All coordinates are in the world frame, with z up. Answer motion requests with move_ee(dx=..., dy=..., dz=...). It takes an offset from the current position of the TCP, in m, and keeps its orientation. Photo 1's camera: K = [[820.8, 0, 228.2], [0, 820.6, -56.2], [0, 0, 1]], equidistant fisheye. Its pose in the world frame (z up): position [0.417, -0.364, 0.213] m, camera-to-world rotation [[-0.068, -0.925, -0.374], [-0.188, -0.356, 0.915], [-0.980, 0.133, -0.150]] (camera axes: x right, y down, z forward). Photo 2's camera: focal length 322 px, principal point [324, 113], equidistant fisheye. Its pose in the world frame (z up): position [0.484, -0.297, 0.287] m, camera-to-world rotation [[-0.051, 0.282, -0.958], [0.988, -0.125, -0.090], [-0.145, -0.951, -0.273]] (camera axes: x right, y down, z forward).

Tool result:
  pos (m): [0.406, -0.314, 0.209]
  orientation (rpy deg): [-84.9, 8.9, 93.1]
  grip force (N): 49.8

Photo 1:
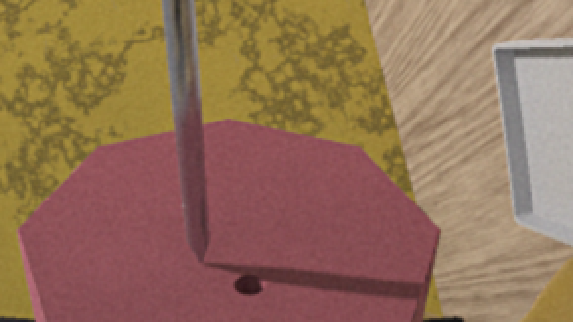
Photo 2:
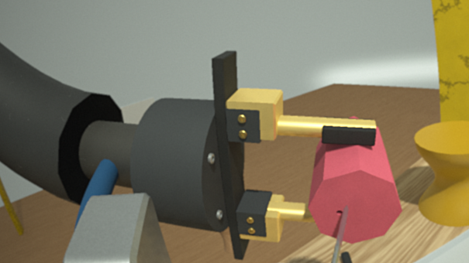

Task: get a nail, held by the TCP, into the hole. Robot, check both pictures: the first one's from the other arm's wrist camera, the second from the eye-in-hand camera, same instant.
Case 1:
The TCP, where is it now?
[0.406, -0.314, 0.209]
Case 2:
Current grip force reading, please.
49.8 N
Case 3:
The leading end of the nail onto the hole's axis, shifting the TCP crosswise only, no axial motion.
move_ee(dx=0.000, dy=-0.004, dz=-0.004)
